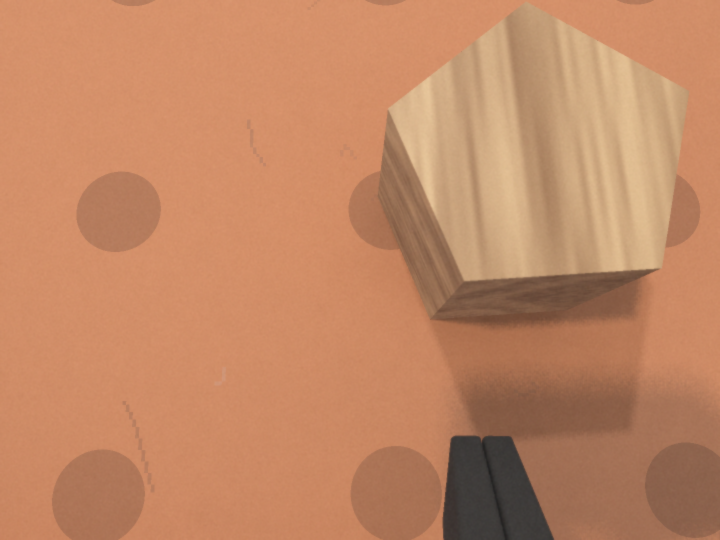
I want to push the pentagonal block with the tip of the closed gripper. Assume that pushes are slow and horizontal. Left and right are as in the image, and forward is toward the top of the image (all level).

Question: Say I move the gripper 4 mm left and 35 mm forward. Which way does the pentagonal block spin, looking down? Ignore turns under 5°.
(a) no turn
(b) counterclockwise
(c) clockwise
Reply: c

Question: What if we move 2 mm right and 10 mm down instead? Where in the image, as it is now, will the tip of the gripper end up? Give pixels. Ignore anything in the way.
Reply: (477, 475)

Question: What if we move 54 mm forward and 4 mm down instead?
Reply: (461, 186)

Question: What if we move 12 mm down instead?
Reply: (463, 474)
